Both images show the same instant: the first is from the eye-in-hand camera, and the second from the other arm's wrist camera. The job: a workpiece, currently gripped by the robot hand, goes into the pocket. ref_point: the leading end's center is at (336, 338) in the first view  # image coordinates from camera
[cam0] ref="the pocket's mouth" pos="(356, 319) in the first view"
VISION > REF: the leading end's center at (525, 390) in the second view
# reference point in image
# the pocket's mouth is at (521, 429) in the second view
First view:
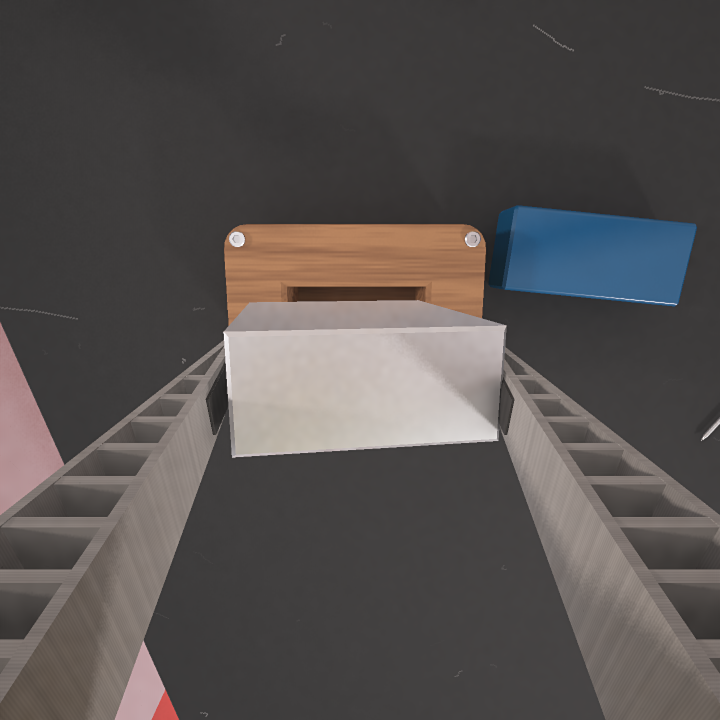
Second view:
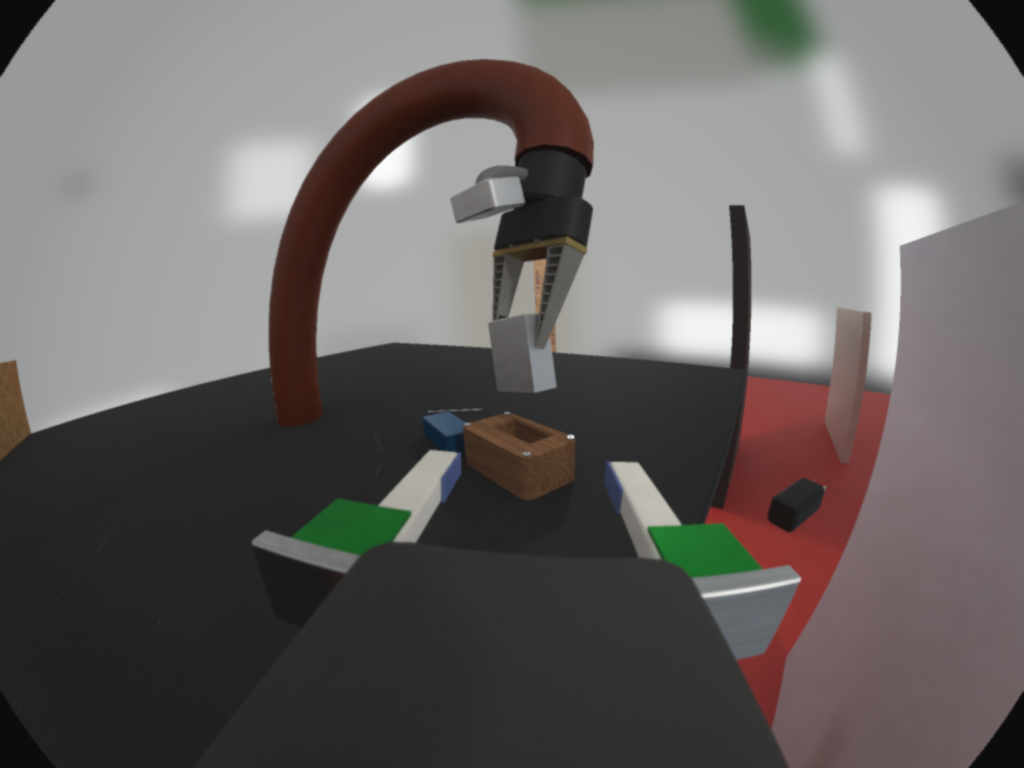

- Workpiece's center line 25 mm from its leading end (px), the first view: (346, 353)
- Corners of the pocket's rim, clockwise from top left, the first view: (286, 286), (426, 286), (424, 351), (288, 351)
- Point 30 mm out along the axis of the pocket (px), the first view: (355, 330)
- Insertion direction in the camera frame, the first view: [0.00, -0.22, 0.98]
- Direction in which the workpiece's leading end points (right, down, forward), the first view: [-0.16, -0.22, 0.96]
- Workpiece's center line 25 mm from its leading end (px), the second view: (521, 360)
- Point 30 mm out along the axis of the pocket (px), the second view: (520, 396)
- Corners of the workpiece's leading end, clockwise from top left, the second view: (498, 391), (518, 387), (555, 388), (534, 393)
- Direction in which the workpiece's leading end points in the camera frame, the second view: [0.13, 0.98, 0.11]
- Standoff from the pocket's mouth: 36.8 mm
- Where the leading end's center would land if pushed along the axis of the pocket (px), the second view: (527, 431)
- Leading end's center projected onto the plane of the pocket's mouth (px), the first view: (341, 323)
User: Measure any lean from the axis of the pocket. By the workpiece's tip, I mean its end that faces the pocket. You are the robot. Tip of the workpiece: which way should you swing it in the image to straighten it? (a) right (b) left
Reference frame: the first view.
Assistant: a
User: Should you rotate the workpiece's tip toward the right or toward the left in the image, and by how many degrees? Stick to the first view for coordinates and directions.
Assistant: Toward the right, 9.0°
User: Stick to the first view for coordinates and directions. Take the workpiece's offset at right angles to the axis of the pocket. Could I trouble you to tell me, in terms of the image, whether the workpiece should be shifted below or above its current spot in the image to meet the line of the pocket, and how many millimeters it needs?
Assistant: Above, 1.5 mm
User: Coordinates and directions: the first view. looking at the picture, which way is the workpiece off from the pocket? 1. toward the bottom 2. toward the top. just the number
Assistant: 1
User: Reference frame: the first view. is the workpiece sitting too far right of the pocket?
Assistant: no
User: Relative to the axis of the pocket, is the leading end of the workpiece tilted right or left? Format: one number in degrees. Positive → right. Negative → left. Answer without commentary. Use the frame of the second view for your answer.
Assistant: 5.2
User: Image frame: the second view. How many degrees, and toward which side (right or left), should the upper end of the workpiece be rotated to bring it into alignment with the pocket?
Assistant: 5.2° to the right
